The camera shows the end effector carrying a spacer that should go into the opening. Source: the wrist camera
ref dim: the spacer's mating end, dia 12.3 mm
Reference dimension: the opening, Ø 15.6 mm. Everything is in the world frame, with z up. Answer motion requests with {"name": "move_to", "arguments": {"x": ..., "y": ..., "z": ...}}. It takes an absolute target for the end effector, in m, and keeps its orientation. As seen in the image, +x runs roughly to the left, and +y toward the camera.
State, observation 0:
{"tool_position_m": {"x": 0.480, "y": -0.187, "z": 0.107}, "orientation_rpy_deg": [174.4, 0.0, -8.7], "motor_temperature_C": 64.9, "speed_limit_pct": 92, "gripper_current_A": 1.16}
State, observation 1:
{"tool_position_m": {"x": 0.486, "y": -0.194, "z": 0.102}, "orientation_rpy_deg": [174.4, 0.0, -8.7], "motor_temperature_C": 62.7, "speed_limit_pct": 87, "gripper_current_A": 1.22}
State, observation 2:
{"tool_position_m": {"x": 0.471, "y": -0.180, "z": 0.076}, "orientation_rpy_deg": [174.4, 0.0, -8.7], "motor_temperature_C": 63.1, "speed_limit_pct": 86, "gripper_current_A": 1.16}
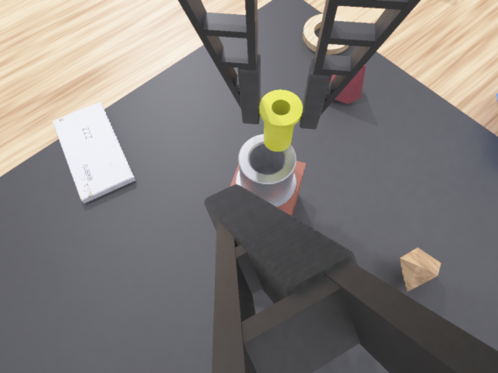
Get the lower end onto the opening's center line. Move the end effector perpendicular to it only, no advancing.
{"name": "move_to", "arguments": {"x": 0.476, "y": -0.172, "z": 0.076}}

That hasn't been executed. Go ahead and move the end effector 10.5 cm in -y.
{"name": "move_to", "arguments": {"x": 0.471, "y": -0.285, "z": 0.076}}

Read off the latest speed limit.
86%
